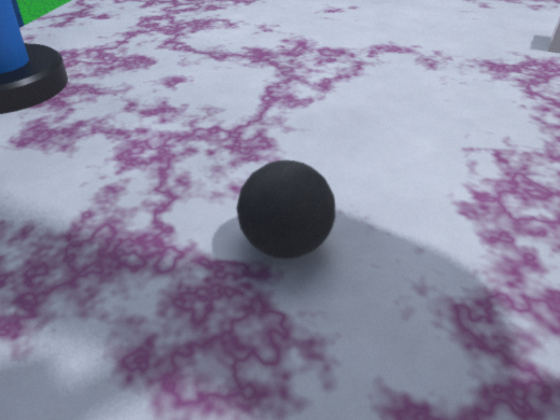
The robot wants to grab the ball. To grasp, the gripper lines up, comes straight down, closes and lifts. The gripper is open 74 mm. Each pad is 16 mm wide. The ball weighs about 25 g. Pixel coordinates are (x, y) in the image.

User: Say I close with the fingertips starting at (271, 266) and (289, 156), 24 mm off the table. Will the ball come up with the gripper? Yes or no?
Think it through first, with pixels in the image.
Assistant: Way in: clear.
The fingers overlap it by 19 mm from their tips.
Width at the pads: 41 mm
Once gripped, the pads press on it about 10° from head-on.
Weight: about 25 g
Center of mass: (285, 209), 2 mm horizontally from the middle of where it's gripped
The pads can hold that.
Answer: Yes
